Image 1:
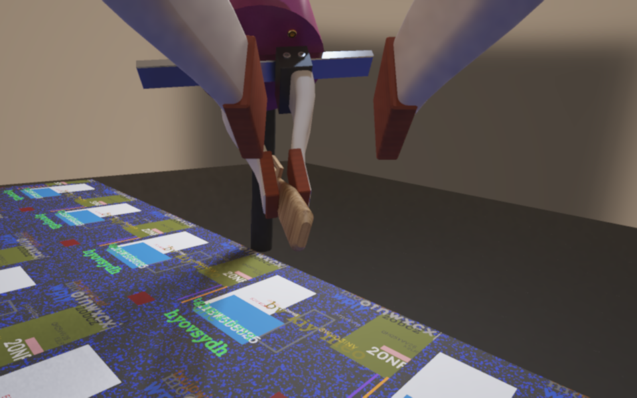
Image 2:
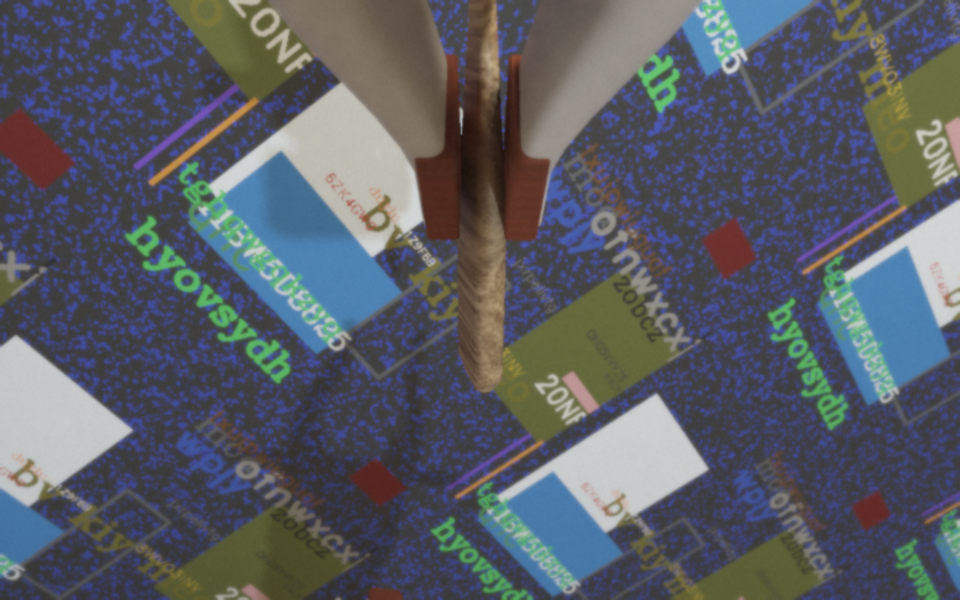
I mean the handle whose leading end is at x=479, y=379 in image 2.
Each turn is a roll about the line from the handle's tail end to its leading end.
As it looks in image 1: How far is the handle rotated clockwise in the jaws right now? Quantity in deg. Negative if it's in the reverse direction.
19
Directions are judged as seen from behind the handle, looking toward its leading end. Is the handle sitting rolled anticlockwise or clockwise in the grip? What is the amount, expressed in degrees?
Anticlockwise, 19°
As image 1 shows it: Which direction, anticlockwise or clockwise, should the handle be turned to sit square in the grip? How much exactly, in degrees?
Anticlockwise, 19°
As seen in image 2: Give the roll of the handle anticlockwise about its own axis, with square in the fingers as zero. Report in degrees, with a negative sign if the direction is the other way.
19
